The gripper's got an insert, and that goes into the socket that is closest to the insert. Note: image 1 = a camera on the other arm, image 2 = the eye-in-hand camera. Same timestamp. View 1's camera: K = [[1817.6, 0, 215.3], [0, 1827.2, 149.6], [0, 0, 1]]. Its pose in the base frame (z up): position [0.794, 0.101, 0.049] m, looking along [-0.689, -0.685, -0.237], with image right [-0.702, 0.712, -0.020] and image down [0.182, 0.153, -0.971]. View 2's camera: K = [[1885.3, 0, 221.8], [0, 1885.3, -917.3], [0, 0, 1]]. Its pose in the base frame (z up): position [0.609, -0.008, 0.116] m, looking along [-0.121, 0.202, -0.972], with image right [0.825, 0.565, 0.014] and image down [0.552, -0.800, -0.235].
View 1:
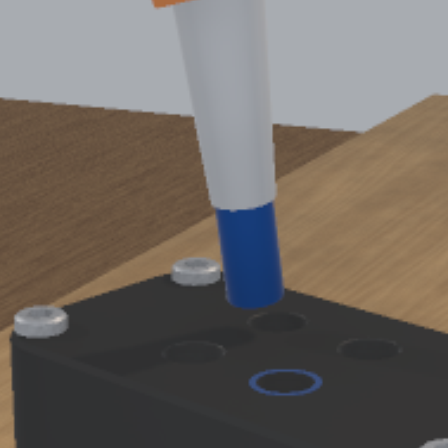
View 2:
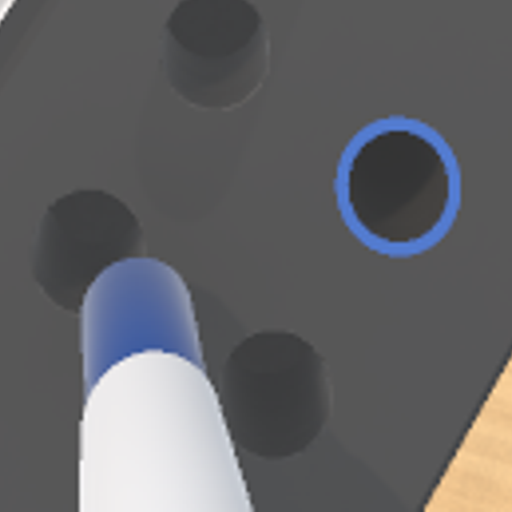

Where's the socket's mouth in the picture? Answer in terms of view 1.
(278, 321)
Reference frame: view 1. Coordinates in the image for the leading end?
(255, 297)
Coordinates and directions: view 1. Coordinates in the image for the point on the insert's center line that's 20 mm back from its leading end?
(237, 148)
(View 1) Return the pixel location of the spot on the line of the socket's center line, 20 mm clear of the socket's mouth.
(276, 171)
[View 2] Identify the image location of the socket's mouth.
(88, 252)
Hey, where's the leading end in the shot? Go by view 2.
(136, 315)
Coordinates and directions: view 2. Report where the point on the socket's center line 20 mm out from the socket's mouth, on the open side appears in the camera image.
(69, 378)
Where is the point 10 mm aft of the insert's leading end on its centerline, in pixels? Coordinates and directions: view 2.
(147, 396)
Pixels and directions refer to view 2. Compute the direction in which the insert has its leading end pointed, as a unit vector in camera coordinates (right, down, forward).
[-0.11, 0.15, 0.98]
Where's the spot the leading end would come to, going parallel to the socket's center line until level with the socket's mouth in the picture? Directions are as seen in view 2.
(138, 289)
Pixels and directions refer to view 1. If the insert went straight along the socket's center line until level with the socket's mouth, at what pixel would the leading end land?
(256, 329)
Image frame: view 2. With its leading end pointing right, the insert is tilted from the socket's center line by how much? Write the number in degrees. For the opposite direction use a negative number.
-6
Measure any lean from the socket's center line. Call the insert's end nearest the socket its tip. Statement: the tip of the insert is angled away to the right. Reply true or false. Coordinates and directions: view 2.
false
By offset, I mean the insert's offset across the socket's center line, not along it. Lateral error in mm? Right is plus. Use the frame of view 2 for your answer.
3.7 mm
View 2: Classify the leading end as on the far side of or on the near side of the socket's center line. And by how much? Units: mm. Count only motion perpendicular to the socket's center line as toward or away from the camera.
1.9 mm to the far side
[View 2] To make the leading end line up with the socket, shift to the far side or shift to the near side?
Near side
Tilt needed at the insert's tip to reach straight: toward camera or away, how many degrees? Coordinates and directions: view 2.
Away, 4°
